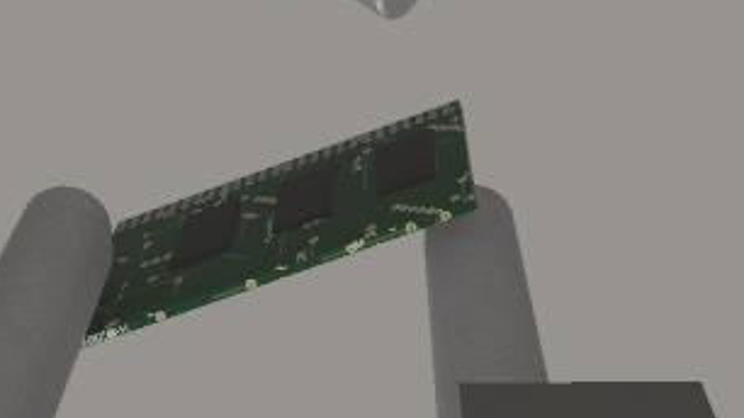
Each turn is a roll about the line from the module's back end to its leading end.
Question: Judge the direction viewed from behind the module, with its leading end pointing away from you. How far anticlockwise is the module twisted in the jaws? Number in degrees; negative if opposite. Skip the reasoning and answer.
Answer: 21

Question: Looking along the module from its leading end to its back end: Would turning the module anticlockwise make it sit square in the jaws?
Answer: Yes

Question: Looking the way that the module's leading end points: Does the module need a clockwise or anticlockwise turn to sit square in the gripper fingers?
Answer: Clockwise
